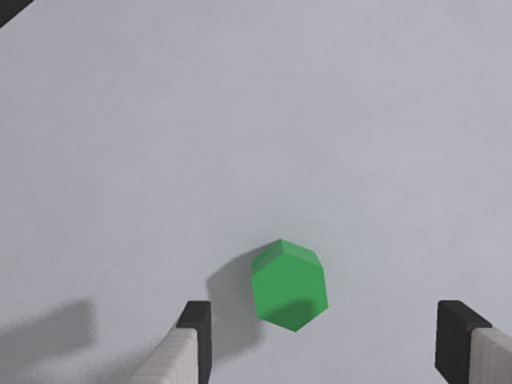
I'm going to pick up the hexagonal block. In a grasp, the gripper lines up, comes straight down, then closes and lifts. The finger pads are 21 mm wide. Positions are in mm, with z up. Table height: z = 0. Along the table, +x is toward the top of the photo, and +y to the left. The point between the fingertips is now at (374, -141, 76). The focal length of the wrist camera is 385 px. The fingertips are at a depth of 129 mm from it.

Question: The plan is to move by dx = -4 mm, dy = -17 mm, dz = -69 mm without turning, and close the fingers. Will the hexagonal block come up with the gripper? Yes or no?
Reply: No

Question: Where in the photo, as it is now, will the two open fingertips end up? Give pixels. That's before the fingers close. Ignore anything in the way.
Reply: (260, 278) and (406, 277)

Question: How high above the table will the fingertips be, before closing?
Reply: 7 mm

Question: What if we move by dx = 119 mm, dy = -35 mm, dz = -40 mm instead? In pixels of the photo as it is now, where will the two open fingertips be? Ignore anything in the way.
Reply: (307, 9) and (491, 8)

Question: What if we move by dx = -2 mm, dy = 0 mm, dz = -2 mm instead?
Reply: (212, 337) and (432, 336)
